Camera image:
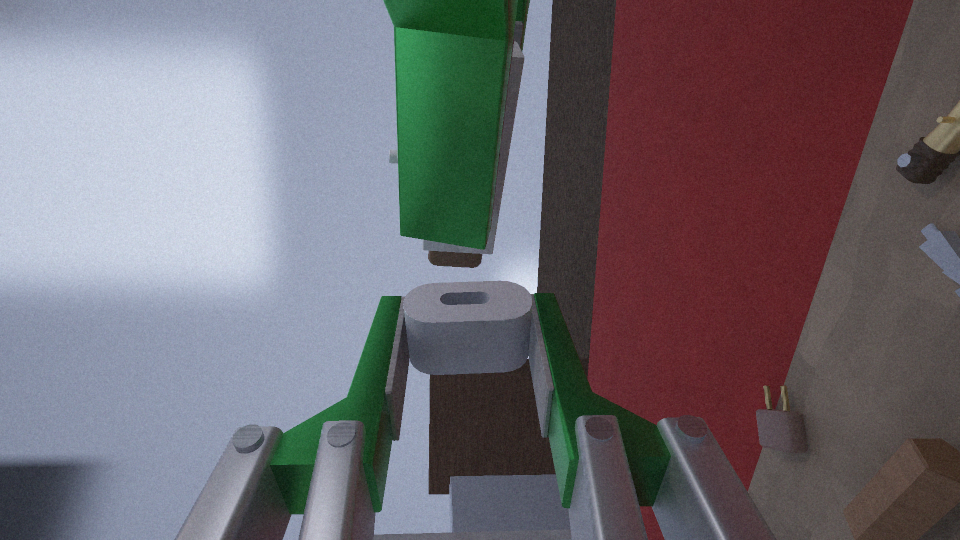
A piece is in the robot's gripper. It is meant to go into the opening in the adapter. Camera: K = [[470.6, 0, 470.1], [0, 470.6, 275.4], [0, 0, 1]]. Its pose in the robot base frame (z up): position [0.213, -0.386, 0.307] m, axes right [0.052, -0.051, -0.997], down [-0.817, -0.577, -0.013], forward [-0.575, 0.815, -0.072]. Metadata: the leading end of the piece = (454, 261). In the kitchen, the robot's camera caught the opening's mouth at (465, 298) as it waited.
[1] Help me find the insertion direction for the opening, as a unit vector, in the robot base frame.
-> [-1.00, 0.00, -0.06]
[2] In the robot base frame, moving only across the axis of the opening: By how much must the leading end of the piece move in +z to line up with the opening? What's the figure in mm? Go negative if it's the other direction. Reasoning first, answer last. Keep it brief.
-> Move right ≈ 2.0 mm, along [0.06, -0.02, -1.00]
Move away from the camera ≈ 4.8 mm, along [0.00, 1.00, -0.02]
z: 2.0 × -1.0 + 4.8 × -0.02 = -2.1 mm
So: -2.1
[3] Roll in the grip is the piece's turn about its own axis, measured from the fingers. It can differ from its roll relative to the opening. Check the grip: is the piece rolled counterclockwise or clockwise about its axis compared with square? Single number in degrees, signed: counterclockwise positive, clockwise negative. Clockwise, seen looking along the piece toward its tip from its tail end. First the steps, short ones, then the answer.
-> Across its tip, its midline runs from (429, 259) to (479, 262)
Square in the fingers, that would run from (430, 256) to (479, 266)
So it's rolled about 13° counterclockwise
So: 13
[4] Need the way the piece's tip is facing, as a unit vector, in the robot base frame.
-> [-1.00, 0.05, 0.05]
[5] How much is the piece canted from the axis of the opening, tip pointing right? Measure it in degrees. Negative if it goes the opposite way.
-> -6
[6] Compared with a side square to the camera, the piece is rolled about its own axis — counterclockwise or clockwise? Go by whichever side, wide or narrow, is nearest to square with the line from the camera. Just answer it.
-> counterclockwise
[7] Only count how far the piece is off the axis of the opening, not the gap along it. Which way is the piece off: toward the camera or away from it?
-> Toward the camera, 4.8 mm.
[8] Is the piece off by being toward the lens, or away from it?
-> Toward the lens, 4.8 mm.
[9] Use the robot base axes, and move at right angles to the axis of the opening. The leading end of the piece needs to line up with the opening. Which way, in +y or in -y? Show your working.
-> Move right ≈ 2.0 mm, along [0.06, -0.02, -1.00]
Move away from the camera ≈ 4.8 mm, along [0.00, 1.00, -0.02]
y: 2.0 × -0.02 + 4.8 × 1.0 = 4.8 mm
So: +y
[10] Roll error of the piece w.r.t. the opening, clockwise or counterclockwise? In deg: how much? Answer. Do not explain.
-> 0°
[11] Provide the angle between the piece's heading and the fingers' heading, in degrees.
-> 2°
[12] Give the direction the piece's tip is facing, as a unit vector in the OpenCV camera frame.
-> [-0.10, 0.78, 0.61]
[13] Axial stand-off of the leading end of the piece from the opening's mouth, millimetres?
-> 13.2 mm
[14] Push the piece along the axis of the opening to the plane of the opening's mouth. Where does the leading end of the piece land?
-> (456, 311)
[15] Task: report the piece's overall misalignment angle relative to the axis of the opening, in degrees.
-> 7°
